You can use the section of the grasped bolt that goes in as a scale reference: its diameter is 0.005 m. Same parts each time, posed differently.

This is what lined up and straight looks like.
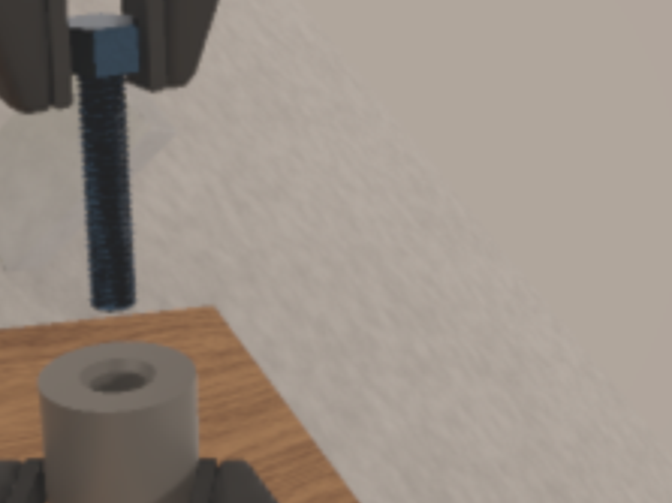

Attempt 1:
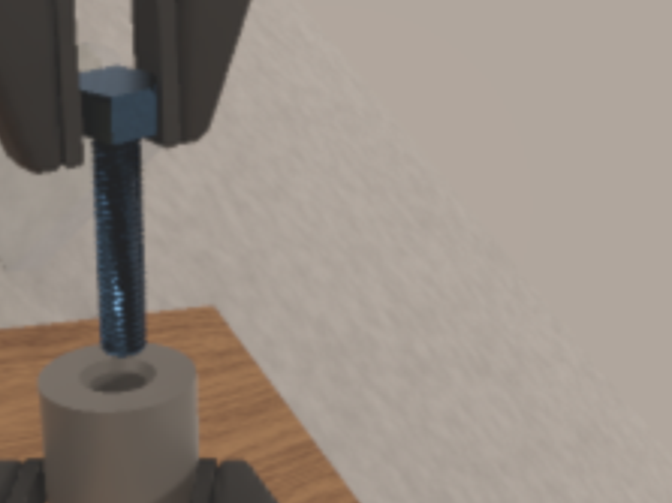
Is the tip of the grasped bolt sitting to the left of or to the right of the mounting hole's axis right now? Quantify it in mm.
right, 0.8 mm
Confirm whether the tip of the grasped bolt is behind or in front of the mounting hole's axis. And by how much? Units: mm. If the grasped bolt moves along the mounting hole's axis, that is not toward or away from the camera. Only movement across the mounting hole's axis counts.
in front, 1.6 mm

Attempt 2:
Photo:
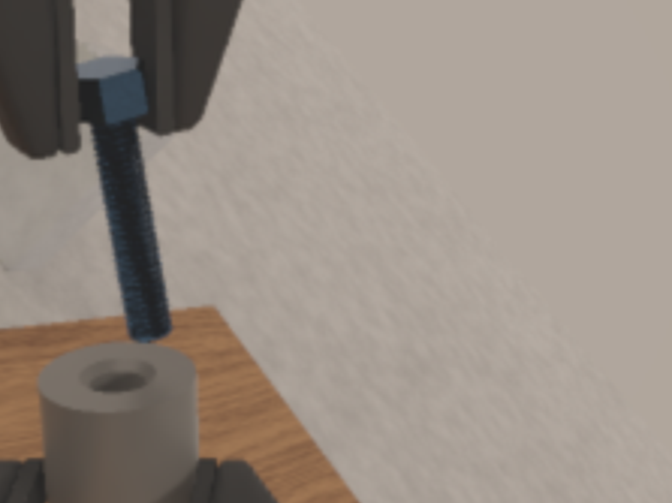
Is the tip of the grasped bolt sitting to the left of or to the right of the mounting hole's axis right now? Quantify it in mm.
right, 3.8 mm
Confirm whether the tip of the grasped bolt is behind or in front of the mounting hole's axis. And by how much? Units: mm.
behind, 2.2 mm

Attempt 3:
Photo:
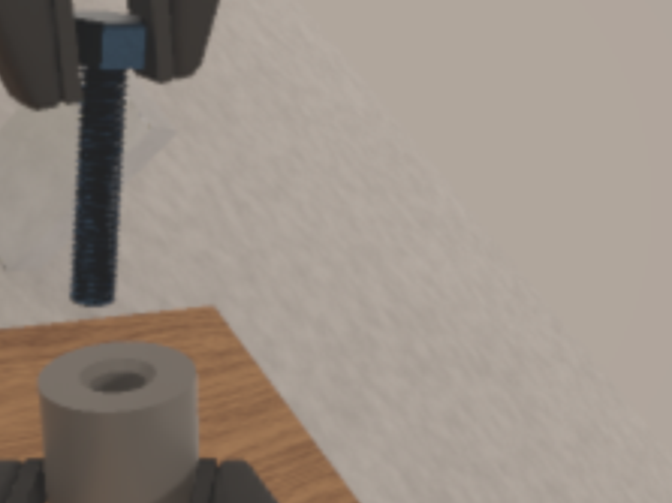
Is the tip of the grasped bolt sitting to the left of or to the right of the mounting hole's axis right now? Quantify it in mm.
left, 2.2 mm
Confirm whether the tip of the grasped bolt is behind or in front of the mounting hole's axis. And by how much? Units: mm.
behind, 1.5 mm

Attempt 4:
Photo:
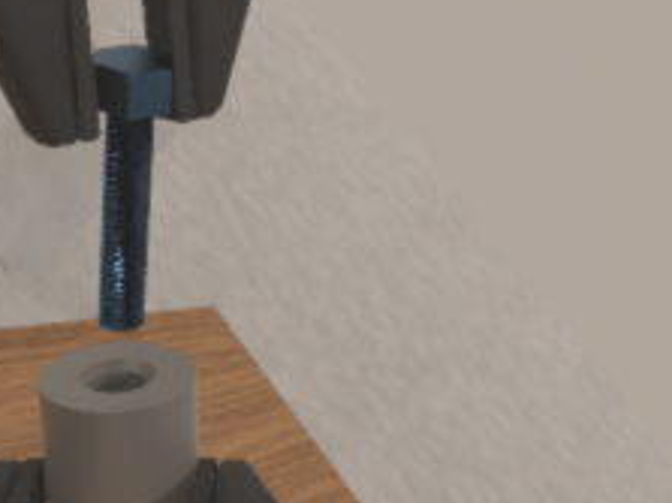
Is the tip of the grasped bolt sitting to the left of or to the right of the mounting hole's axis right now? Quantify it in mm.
right, 0.7 mm
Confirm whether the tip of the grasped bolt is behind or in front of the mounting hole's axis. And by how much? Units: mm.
behind, 1.2 mm

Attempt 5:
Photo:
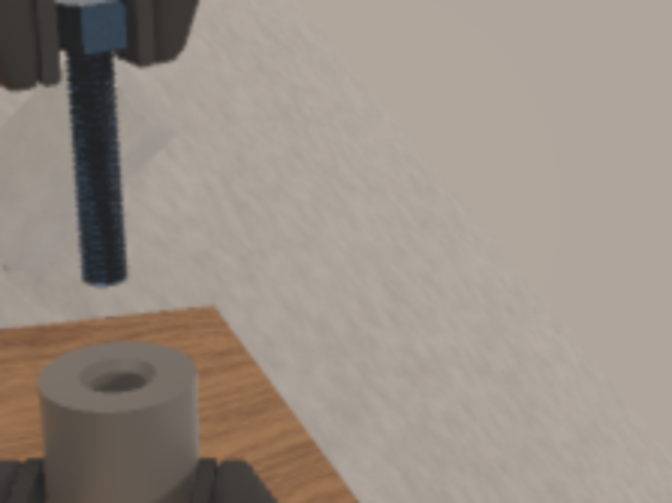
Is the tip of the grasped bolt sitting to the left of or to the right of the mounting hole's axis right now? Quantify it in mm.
left, 0.7 mm
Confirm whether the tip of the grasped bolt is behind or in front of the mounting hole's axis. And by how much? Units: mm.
behind, 1.3 mm

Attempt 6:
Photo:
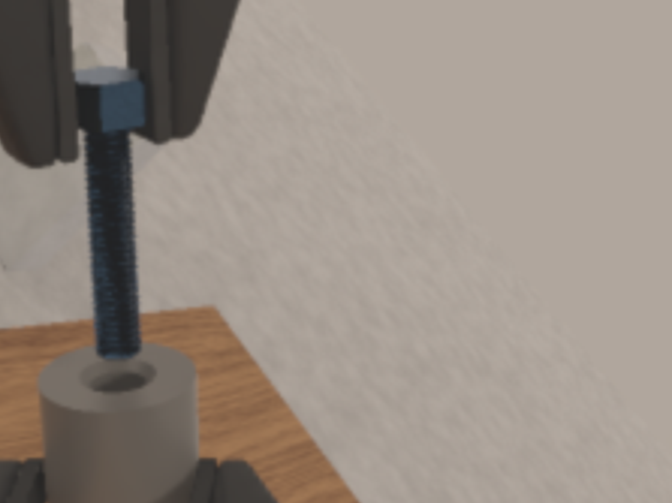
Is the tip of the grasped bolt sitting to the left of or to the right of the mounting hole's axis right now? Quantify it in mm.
right, 0.3 mm
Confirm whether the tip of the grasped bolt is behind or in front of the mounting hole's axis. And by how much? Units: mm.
in front, 0.2 mm
